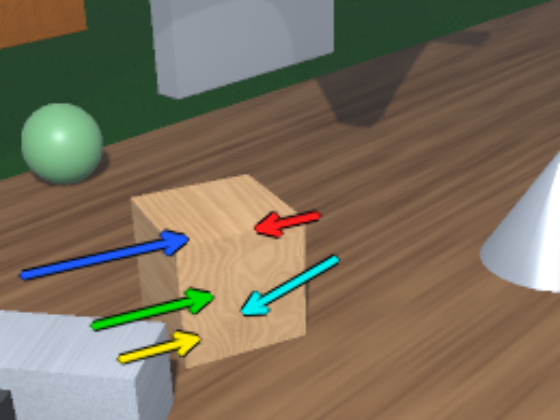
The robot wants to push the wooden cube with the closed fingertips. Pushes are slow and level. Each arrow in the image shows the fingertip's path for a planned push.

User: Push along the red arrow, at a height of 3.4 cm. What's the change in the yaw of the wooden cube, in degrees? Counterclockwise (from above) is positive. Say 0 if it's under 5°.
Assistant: 0
